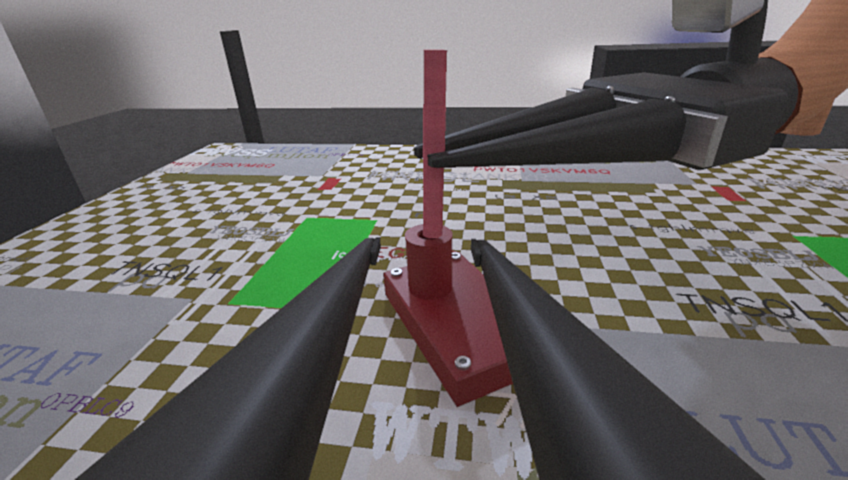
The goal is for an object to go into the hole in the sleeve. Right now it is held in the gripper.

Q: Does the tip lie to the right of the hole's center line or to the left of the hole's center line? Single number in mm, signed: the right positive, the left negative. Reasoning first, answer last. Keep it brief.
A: Tip at [432, 233], hole at [428, 234]
Gap along the axis ≈ 2.2 mm
Pushed straight in, it lands at [432, 238]
Its miss has a component of 4.0 px to the right
Scale that way ≈ 2.27 px/mm
Offset = 4.0 / 2.27 = 1.8 mm
Answer: 1.8
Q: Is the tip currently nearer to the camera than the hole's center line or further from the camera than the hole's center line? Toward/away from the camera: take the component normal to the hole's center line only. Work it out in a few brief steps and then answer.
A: Tip at [432, 233], hole at [428, 234]
Gap along the axis ≈ 2.2 mm
Pushed straight in, it lands at [432, 238]
Its miss has a component of 4.5 px nearer to the camera
Scale that way ≈ 1.08 px/mm
Offset = 4.5 / 1.08 = 4.2 mm
Answer: Nearer
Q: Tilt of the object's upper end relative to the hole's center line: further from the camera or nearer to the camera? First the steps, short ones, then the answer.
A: Tip at [432, 233]
50 mm back along its center line: [434, 114]
If it were straight, that would be at [429, 116]
The difference has a component of 1.8 px further from the camera
At about 0.59 px/mm, that's 1.8 / 0.59 = 3.1 mm
Its upper end leans asin(3.1 / 50) = 4° that way, so its tip points nearer to the camera
Answer: Further
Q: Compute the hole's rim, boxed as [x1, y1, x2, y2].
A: [418, 229, 438, 238]
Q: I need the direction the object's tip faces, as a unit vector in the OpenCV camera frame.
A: [0.00, 0.90, 0.43]
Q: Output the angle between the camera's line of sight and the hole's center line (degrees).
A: 62°
